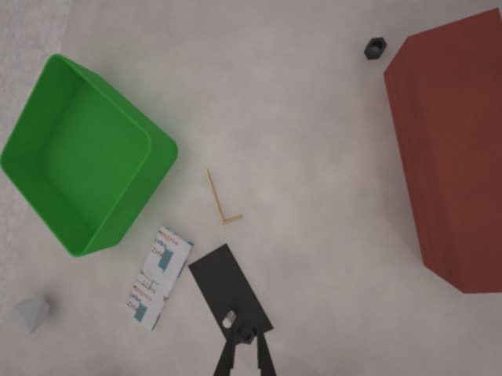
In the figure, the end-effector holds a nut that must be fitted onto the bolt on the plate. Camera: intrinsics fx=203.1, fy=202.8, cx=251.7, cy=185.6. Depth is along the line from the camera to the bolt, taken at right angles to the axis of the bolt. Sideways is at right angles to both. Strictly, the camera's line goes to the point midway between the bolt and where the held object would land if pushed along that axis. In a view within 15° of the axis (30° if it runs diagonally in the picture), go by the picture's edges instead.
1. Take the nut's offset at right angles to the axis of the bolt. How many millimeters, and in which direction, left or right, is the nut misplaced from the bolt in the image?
16.9 mm, right

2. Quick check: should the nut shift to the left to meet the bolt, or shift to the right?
It should shift to the left.

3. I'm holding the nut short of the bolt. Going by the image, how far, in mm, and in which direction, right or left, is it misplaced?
16.9 mm, right

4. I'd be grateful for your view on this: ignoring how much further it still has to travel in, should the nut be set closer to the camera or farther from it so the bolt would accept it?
farther

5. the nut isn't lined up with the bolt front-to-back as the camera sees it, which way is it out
forward, toward the camera
